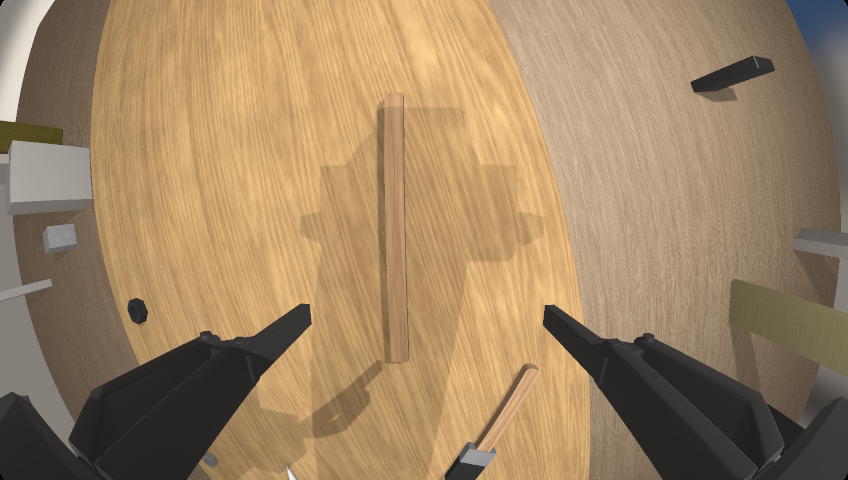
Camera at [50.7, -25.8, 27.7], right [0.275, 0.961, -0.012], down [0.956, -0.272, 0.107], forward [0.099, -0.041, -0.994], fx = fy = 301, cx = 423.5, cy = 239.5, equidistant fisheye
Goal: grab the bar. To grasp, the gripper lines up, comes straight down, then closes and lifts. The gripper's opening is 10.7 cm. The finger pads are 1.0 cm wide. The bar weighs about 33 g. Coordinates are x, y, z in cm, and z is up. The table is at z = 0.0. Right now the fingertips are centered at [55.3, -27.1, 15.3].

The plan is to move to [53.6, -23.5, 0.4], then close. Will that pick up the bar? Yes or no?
No
